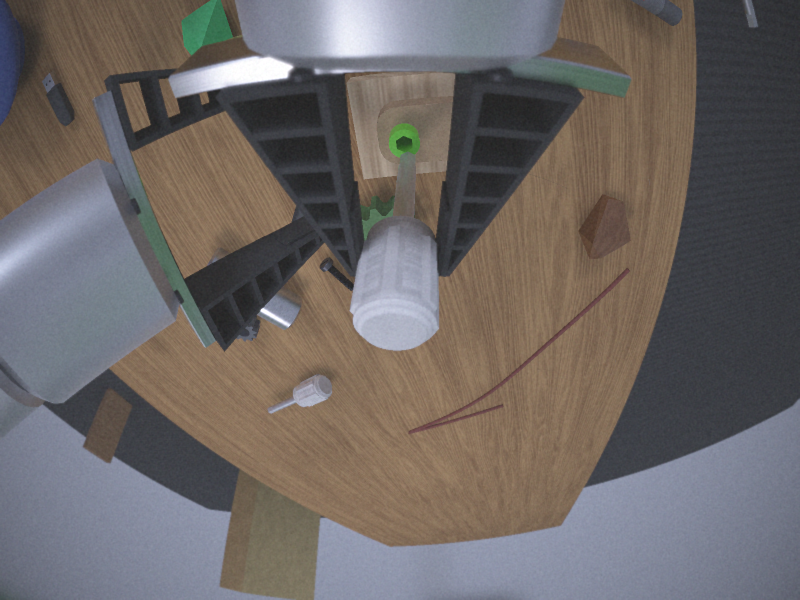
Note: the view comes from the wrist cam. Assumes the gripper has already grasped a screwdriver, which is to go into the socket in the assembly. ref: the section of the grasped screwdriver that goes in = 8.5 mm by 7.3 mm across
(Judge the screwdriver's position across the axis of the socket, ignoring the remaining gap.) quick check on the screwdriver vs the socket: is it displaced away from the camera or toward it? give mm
away from the camera, 7 mm
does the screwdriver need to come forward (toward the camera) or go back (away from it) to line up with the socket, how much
forward, 7 mm
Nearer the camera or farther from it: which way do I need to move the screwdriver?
Nearer the camera.
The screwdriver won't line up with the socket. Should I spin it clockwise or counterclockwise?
Spin it 6° counterclockwise.
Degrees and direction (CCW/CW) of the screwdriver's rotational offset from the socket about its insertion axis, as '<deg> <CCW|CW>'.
6 CW
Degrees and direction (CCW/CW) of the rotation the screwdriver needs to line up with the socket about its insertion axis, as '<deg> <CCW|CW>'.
6 CCW
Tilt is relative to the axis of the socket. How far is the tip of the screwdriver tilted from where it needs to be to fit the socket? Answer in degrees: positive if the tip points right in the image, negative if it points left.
+4°
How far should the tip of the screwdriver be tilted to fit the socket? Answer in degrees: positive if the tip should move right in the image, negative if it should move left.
-4°
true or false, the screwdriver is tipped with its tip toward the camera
true
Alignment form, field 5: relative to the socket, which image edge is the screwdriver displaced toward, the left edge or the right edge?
Right edge
